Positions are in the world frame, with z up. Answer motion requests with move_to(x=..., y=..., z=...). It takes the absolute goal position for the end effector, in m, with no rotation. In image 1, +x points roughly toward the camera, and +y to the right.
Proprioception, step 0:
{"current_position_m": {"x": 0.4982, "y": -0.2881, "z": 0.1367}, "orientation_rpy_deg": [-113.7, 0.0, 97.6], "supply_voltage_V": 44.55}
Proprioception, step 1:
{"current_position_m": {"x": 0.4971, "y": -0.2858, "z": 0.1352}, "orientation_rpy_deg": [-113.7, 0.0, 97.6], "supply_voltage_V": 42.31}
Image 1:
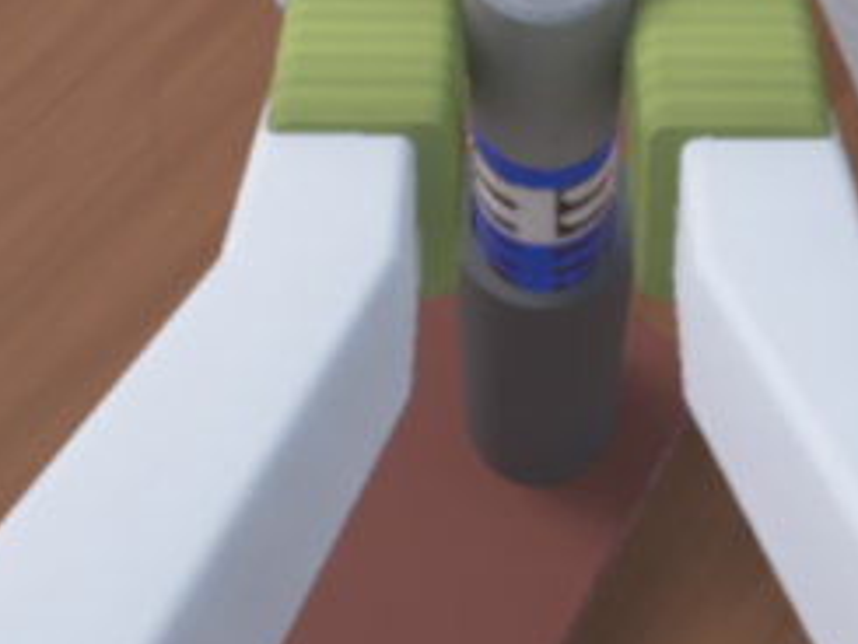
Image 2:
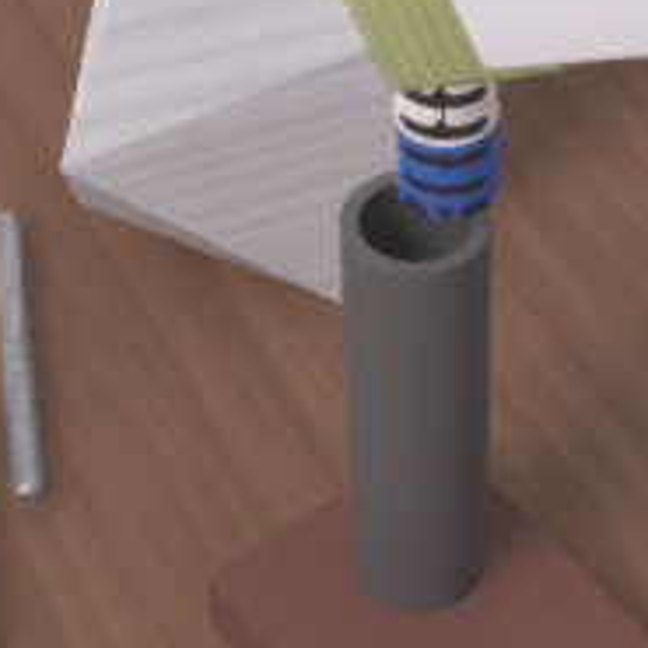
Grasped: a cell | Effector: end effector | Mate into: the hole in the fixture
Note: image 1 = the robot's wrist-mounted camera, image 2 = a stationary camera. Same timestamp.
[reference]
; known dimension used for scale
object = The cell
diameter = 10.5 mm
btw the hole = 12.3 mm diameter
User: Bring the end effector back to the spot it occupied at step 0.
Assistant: move_to(x=0.4982, y=-0.2881, z=0.1367)
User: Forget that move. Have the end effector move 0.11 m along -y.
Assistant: move_to(x=0.4971, y=-0.3958, z=0.1352)
